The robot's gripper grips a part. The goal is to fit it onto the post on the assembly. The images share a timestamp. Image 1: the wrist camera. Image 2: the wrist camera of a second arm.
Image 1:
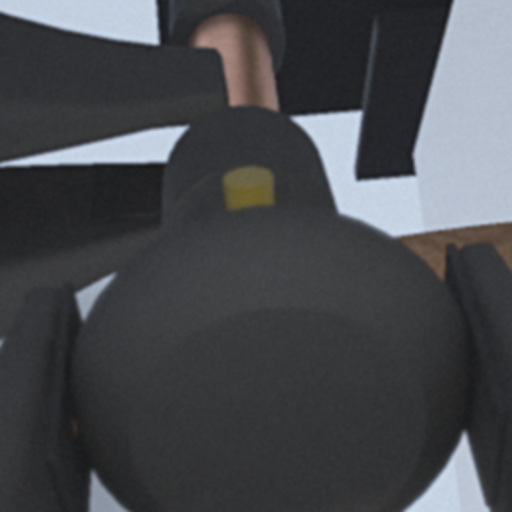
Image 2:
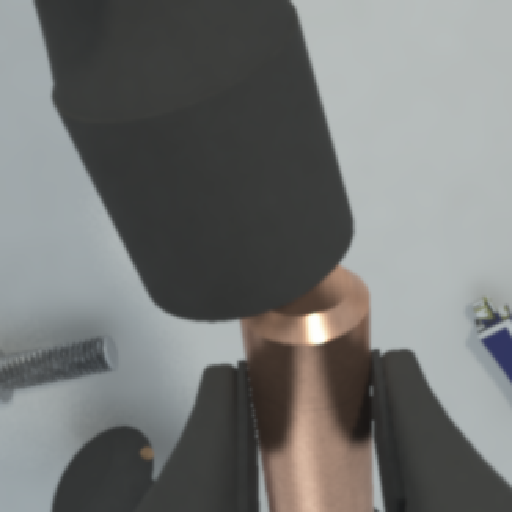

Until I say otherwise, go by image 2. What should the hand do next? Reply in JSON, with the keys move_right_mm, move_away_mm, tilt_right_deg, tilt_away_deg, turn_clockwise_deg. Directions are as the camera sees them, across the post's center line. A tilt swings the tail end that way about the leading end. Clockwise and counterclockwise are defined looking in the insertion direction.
{"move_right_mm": 5.2, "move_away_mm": -0.9, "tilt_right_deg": 12, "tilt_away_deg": -1, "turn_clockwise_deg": 0}
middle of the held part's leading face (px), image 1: [244, 184]
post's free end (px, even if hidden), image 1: [241, 197]
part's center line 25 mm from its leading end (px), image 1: [256, 264]
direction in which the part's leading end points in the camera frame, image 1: [-0.09, -0.55, 0.83]
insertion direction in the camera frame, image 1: [-0.08, -0.71, 0.70]
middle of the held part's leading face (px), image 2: [249, 251]
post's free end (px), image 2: [302, 285]
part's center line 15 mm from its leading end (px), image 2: [198, 119]
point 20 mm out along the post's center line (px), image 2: [287, 107]
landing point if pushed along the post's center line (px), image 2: [253, 285]
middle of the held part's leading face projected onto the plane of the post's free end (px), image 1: [243, 166]

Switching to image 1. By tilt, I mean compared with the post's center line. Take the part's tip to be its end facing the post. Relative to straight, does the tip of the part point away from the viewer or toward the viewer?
away

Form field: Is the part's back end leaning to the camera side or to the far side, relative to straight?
The back end leans 12° to the camera side.

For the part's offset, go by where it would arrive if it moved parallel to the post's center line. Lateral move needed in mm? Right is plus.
-1 mm

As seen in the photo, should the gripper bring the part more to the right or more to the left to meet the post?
It should bring it more to the left.
